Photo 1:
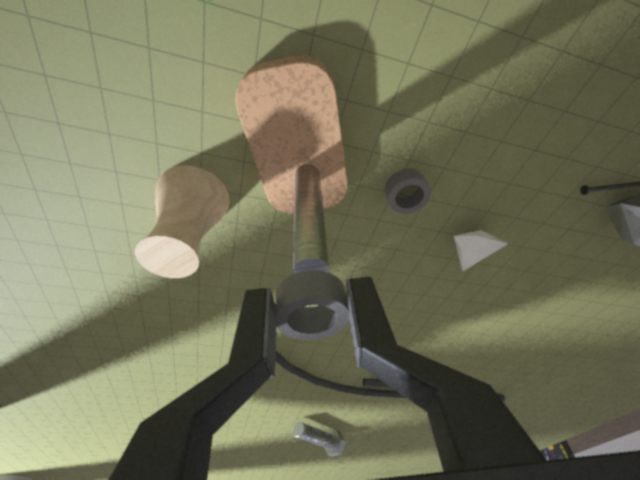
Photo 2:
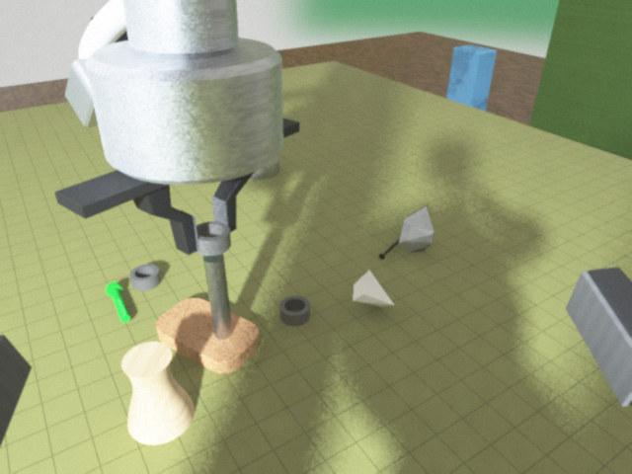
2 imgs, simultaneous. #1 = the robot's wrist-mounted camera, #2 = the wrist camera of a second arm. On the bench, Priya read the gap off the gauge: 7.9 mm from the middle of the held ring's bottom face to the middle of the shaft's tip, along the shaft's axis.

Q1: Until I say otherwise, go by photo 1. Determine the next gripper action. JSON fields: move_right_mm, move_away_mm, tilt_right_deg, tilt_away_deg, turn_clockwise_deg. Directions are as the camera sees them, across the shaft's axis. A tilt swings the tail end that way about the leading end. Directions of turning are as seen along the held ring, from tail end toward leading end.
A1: {"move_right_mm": 0.4, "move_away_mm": -0.8, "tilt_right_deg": -1, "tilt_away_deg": 0, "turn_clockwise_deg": 0}
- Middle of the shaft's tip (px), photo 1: (311, 271)
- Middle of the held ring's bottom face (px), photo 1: (310, 292)
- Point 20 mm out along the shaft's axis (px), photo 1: (313, 327)
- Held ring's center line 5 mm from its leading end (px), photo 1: (311, 306)
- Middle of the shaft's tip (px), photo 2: (213, 256)
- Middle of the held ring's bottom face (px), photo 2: (212, 245)
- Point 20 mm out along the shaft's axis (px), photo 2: (209, 225)
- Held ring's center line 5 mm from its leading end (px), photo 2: (211, 237)
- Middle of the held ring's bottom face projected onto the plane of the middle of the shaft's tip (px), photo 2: (213, 257)
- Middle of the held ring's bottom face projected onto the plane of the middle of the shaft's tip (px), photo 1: (310, 272)
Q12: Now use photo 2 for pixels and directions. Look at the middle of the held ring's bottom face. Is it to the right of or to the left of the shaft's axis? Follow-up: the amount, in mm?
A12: Right, 0.1 mm
